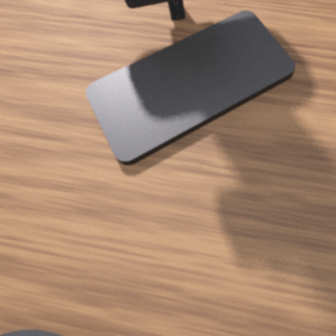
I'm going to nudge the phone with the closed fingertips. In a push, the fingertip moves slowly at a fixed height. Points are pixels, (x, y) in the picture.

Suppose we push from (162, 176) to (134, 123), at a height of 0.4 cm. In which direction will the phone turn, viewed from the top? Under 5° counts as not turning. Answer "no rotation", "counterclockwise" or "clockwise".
clockwise

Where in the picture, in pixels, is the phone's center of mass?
(192, 80)

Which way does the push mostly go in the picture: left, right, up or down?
up
